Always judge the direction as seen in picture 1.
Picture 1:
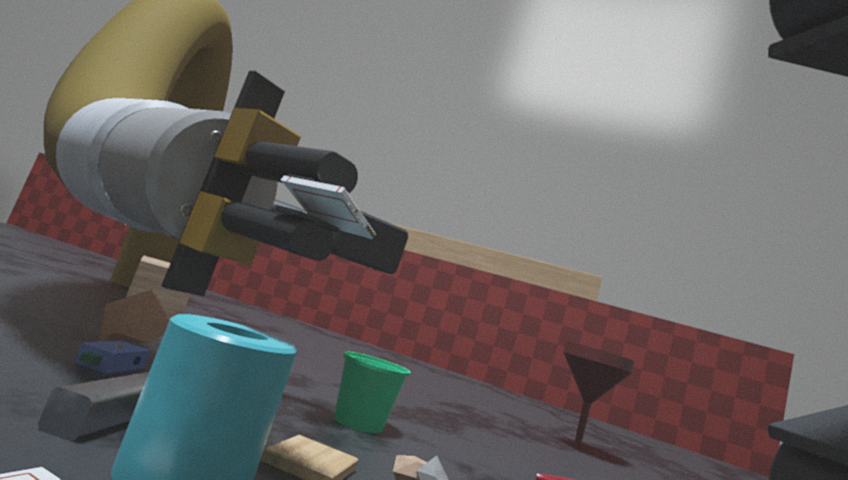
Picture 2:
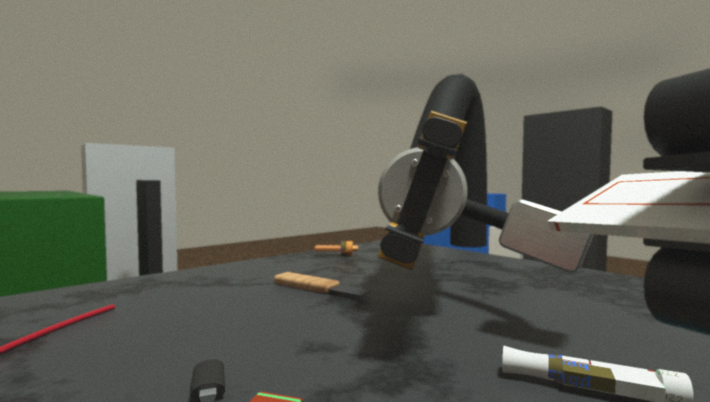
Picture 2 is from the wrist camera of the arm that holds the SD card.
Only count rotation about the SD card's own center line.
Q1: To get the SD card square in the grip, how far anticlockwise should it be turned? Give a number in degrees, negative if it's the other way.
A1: 23
